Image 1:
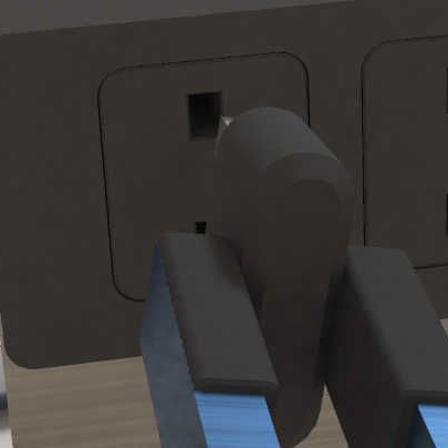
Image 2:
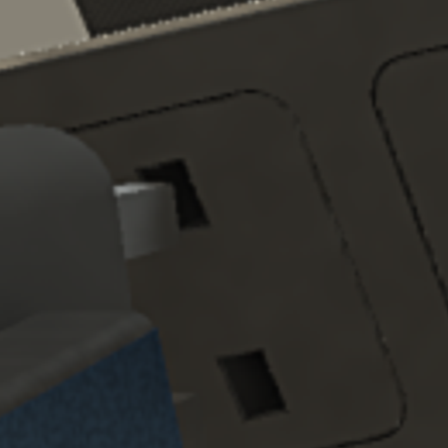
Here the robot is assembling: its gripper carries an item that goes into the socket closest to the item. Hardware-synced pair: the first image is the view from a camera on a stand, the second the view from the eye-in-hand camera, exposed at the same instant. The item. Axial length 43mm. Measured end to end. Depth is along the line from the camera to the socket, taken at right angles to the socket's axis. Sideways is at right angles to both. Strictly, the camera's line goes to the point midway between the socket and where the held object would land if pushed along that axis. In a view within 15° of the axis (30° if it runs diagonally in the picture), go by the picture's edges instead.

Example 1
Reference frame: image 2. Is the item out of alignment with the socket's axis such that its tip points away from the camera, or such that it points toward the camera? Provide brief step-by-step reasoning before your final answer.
If it were straight, the item would be seen about 35° from end-on
It's seen about 29° from end-on
Its rear end leans 35 - 29 = 6° toward the camera, so its tip points away from the camera
=> Away
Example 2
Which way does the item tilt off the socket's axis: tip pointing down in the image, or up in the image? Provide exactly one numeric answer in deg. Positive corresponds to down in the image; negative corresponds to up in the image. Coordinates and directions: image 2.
5
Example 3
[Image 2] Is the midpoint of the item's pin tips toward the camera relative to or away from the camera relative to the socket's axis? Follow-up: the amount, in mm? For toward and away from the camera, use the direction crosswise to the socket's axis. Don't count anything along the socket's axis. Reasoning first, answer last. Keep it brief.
Image 2: tip at [173, 318], socket at [213, 293]
Image 1: tip at [219, 204], socket at [209, 180]
Let g be the gap along the axis, d the offset away from image 2's camera, and s the offset downward in image 2
s ≈ 0.1 mm
In image 2 it looks 4.6 mm out along the axis: 0.55 g + 0.83 d = 4.6
In image 1 it looks 0.3 mm across the axis (right is positive): -1.0 d + 0.04 s = 0.3
Solving: g = 8.8 mm, d = -0.3 mm
=> Toward, 0.3 mm
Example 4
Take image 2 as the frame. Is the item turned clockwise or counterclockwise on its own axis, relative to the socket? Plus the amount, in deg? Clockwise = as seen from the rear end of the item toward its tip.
Clockwise, 12 degrees
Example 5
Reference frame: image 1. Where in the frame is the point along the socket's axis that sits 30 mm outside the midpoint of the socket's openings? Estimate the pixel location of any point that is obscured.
[239, 271]
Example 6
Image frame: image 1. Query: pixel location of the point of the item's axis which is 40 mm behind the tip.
[286, 304]
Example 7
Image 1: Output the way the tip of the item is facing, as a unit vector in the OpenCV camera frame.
[-0.25, -0.30, 0.92]
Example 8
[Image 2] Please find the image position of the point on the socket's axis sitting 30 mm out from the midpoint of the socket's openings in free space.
[42, 391]
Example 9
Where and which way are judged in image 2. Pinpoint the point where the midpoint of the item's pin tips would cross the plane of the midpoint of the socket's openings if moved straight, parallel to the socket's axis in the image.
[217, 293]
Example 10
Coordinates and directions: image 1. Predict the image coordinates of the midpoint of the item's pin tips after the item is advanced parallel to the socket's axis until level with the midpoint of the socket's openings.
[211, 180]
